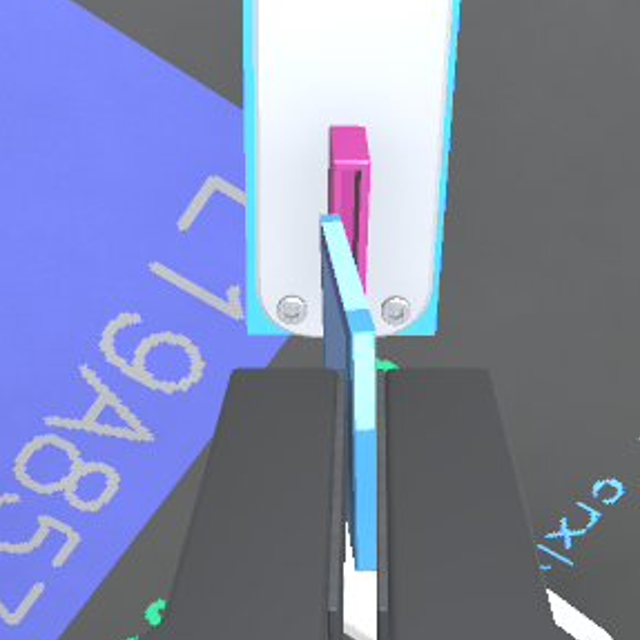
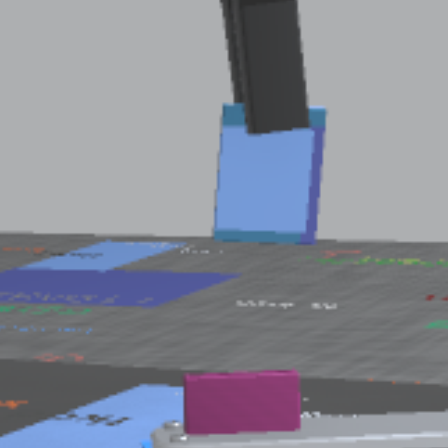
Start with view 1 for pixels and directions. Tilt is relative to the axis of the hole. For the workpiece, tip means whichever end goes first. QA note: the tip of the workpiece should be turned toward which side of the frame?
Right
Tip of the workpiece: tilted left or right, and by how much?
Left by 4°
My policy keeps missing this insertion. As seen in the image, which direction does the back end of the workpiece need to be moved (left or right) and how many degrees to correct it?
Left, 4 degrees
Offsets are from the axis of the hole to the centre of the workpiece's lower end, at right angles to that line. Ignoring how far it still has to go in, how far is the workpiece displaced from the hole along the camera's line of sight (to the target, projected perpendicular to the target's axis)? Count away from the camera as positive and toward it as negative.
-6.9 mm
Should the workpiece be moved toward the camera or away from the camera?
away from the camera
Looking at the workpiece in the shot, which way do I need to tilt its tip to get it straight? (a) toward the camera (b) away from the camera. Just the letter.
a
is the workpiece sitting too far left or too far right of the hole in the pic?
too far left
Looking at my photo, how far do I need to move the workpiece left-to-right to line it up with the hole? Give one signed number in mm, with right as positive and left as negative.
+2.7 mm
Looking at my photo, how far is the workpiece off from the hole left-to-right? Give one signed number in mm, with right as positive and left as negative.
-2.7 mm
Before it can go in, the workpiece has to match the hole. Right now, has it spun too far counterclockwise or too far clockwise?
counterclockwise
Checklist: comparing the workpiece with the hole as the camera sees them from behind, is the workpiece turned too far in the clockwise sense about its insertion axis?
No
